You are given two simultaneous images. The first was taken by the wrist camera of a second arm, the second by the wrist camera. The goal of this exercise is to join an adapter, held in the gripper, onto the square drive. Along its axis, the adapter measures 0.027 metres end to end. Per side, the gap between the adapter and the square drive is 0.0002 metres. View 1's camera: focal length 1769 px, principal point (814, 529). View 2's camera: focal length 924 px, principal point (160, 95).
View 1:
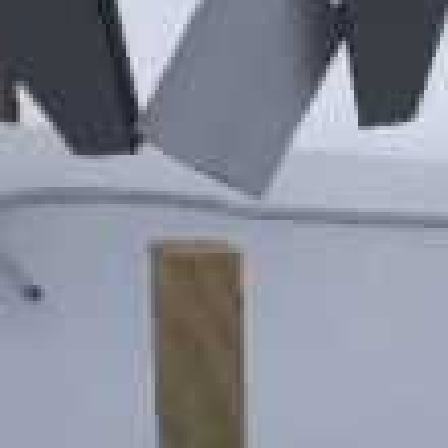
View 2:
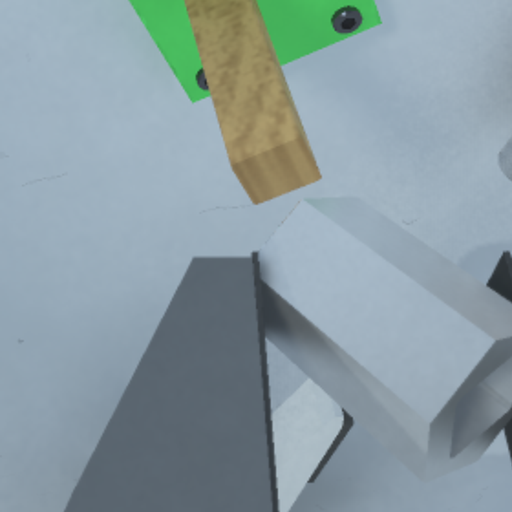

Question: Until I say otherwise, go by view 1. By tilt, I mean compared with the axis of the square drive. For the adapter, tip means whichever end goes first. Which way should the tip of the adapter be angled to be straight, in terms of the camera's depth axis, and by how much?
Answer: Away from the camera, 10°

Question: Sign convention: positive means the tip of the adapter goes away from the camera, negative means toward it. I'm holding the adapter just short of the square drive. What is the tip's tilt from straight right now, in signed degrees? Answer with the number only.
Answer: -10

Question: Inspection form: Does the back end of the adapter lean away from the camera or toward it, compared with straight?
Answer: The back end leans 10° away from the camera.

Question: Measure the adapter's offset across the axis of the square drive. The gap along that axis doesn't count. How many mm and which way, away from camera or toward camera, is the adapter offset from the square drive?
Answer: 3 mm toward the camera.

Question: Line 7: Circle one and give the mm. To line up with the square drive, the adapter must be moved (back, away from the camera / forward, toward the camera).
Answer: Back, away from the camera, 3 mm

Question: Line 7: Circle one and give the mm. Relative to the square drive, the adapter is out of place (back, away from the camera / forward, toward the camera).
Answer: Forward, toward the camera, 3 mm

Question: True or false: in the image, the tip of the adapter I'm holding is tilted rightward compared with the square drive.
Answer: False
